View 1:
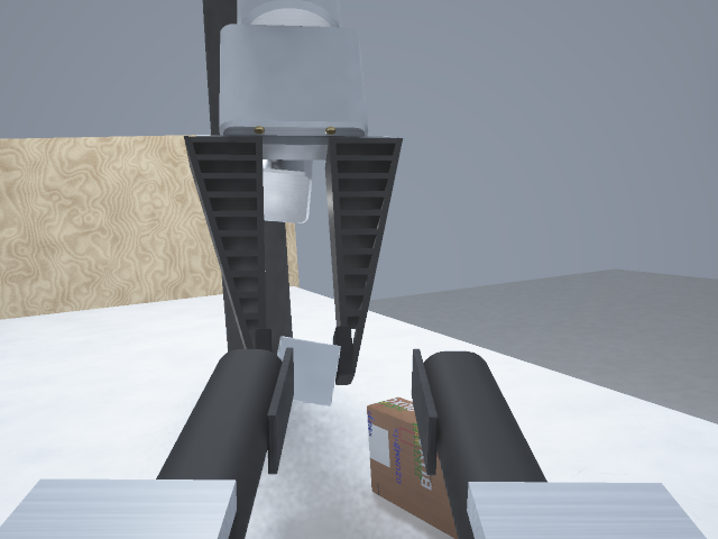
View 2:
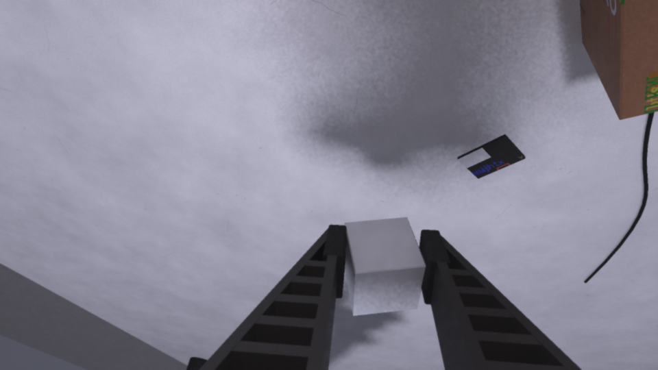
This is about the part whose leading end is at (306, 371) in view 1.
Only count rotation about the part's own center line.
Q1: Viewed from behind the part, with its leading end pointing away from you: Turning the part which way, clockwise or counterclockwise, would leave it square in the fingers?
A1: clockwise
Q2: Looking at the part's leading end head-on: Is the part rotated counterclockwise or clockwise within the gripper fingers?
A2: clockwise
